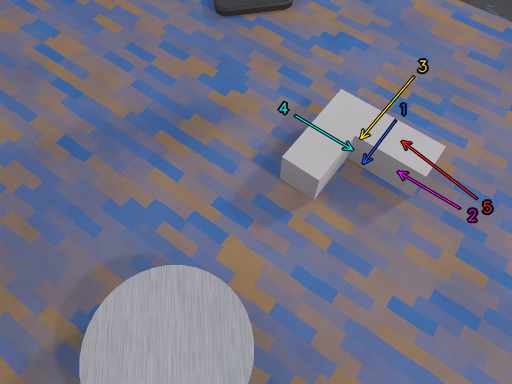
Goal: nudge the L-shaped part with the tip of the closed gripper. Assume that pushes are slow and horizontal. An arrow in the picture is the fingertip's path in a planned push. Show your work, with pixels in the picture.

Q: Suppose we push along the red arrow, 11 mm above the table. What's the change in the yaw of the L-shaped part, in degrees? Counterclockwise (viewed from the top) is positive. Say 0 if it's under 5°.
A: Center of mass: (355, 147)
Path: (476, 198) to (402, 141)
Looking along the push, its line passes 30 mm right of the center of mass.
Pushing on the right turns it counterclockwise.
Answer: 16
